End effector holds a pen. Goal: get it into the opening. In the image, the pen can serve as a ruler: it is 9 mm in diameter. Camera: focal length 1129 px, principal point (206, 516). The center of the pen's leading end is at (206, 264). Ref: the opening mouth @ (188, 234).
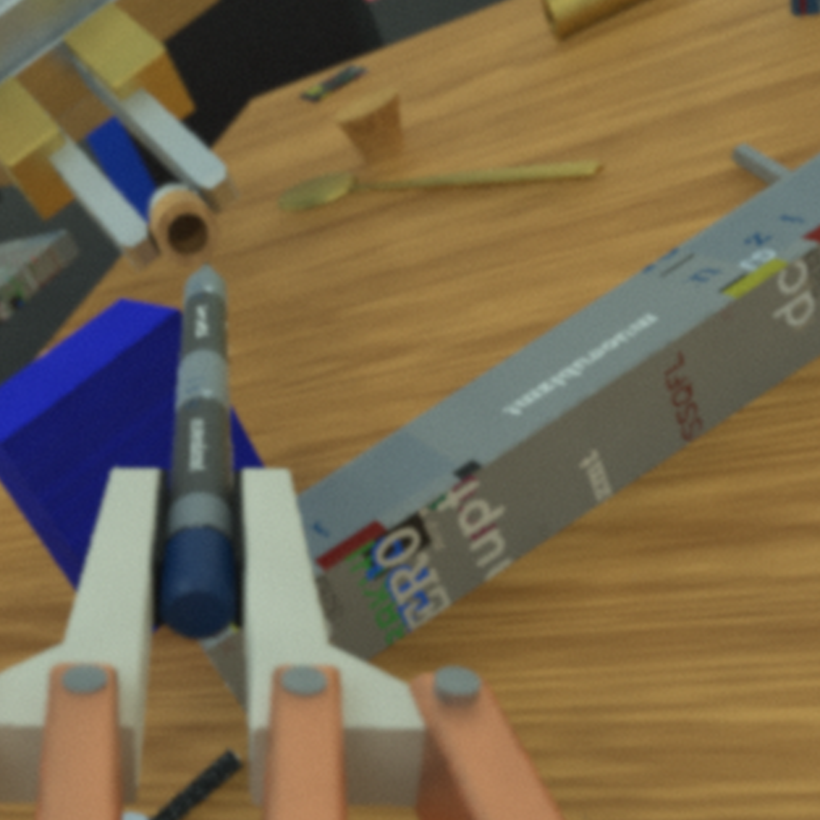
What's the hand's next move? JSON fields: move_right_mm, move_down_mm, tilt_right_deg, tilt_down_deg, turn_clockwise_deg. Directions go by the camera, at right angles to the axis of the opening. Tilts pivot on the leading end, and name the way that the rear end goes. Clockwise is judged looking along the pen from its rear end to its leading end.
{"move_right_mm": -1.8, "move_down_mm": -2.3, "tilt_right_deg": 6, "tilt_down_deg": -7, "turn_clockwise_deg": 0}
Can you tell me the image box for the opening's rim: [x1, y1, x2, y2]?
[167, 213, 208, 255]
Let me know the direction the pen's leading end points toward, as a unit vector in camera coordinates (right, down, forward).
[0.01, -0.49, 0.87]
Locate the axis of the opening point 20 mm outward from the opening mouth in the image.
(195, 247)
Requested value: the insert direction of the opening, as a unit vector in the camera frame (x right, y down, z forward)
[-0.10, -0.38, 0.92]
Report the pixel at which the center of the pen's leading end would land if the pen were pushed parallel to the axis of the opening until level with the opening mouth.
(195, 243)
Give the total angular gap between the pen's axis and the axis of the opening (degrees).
9
